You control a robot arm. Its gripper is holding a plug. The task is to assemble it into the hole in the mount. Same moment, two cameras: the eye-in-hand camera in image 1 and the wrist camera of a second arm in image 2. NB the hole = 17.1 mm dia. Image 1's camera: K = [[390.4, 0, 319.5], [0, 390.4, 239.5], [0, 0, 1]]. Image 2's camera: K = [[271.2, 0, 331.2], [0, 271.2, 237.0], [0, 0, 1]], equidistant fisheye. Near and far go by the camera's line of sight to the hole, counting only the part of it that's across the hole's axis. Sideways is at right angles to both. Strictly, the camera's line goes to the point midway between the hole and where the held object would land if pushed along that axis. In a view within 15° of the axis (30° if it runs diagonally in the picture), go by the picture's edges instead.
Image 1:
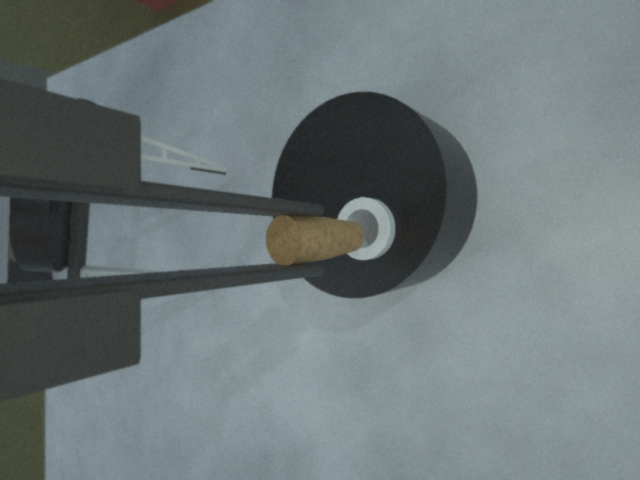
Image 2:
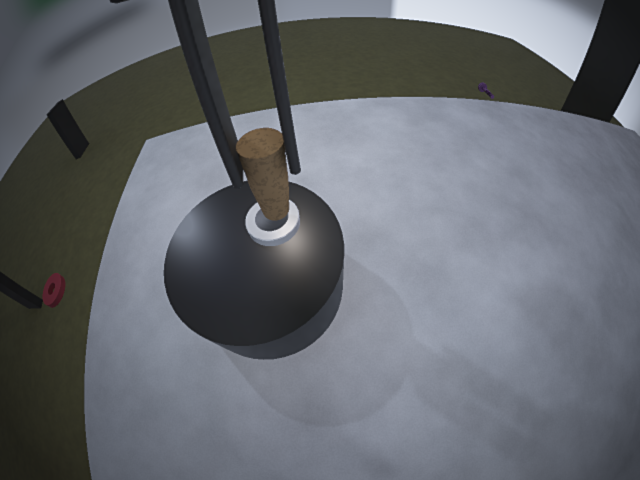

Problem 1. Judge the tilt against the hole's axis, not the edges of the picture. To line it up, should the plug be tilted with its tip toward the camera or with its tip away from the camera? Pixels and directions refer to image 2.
Tilt it 3° with its tip toward the camera.
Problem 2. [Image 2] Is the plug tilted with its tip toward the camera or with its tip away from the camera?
It's tilted 3° with its tip away from the camera.
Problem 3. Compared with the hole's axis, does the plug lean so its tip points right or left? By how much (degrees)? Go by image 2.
left, 1°
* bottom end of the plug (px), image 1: (351, 236)
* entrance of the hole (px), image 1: (361, 228)
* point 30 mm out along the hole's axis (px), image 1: (319, 228)
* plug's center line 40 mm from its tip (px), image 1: (284, 240)
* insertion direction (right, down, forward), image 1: [0.60, -0.02, 0.80]
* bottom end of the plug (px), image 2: (276, 209)
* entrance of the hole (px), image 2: (271, 216)
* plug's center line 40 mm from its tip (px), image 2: (260, 143)
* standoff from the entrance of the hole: 6.3 mm
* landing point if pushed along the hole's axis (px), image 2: (278, 217)
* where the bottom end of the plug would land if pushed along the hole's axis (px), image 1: (359, 236)
